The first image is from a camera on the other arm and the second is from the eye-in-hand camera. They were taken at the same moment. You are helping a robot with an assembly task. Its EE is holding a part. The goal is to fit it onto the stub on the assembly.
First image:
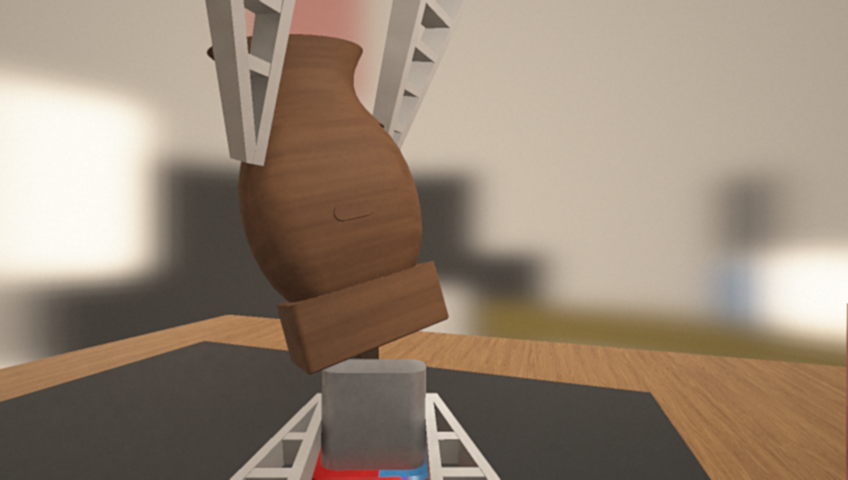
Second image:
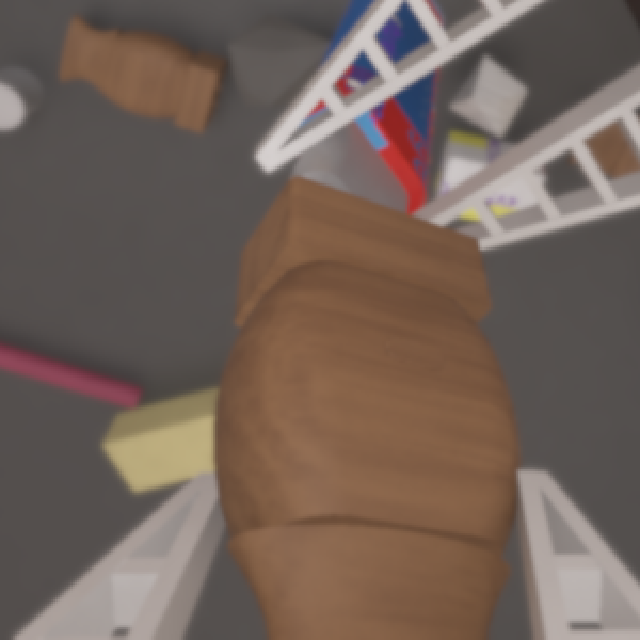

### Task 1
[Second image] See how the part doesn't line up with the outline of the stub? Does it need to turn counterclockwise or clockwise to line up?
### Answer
clockwise

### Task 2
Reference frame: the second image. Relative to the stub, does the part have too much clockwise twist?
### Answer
No.

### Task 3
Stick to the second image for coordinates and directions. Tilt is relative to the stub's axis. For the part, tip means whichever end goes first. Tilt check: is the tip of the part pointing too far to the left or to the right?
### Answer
left

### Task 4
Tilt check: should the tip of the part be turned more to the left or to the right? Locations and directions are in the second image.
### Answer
right

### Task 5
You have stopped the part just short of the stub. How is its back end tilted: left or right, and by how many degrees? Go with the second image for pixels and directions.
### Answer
Right, 11°

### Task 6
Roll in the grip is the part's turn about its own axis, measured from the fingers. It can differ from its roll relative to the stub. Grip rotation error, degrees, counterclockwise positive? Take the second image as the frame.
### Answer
-31°

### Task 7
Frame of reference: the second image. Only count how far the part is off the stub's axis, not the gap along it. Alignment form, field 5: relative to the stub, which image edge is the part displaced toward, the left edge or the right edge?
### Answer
Right edge

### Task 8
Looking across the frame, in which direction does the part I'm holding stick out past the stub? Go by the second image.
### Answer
To the right.

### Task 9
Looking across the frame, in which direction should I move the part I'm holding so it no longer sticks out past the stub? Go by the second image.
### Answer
To the left.

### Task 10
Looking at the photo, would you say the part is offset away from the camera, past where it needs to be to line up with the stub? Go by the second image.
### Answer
No

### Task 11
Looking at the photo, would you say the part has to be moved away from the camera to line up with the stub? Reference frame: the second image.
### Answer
Yes

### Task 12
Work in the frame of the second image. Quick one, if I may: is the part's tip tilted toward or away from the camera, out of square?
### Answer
Toward
